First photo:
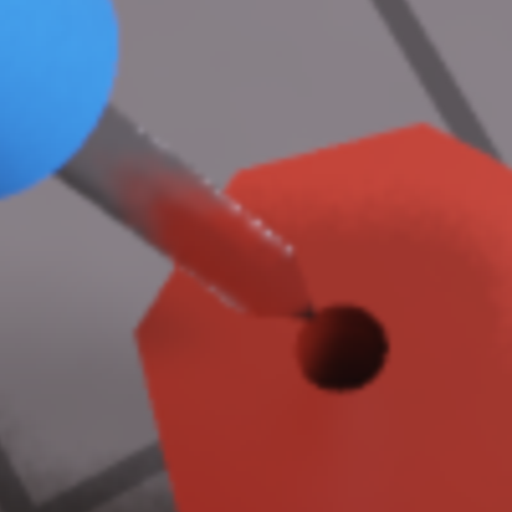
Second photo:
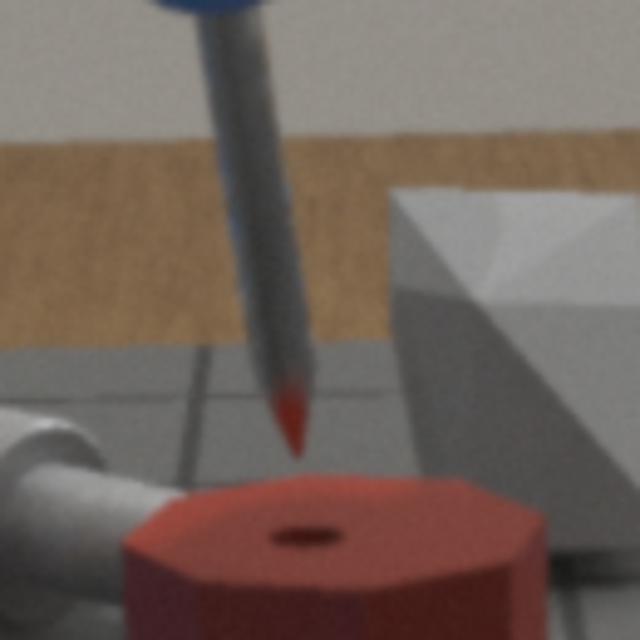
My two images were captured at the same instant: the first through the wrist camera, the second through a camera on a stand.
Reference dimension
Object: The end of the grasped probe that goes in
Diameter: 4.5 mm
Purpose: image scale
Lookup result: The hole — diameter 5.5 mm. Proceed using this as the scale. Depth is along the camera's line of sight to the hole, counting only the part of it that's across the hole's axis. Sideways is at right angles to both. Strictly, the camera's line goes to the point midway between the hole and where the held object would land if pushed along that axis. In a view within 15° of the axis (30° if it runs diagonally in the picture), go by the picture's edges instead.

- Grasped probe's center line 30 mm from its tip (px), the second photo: x=234, y=58
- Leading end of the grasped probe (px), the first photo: x=310, y=314

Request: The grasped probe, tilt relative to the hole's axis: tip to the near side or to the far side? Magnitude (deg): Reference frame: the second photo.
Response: Far side, 13.3°

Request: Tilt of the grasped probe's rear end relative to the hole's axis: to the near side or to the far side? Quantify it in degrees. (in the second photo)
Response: Near side, 13.3°
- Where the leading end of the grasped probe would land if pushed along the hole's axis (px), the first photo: x=326, y=349
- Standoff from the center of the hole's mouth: 6.0 mm

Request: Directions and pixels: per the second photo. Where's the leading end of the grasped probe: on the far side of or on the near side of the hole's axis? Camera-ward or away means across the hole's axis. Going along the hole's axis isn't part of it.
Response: Near side
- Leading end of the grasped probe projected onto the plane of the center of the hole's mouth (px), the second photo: x=300, y=540
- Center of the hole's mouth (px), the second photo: x=306, y=536
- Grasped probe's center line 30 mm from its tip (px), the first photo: x=59, y=122
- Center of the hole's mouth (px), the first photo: x=341, y=348
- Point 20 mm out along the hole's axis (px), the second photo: x=299, y=255

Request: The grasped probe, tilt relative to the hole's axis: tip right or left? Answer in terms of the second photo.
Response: Right
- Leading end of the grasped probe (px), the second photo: x=298, y=456
